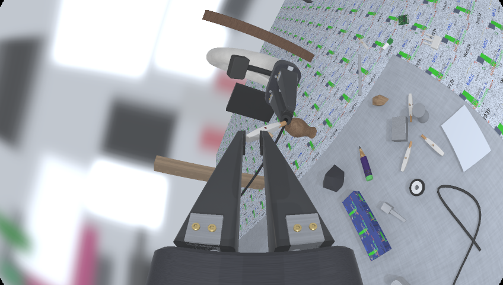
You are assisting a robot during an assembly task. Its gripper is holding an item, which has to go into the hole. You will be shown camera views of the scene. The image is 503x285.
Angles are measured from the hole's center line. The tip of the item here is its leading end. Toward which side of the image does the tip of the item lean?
Right

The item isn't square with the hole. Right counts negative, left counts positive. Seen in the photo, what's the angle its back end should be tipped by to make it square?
-25°

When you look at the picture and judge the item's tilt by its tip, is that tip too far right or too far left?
The tip is too far right.

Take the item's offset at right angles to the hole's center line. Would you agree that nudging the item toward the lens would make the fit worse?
Yes

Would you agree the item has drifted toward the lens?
Yes
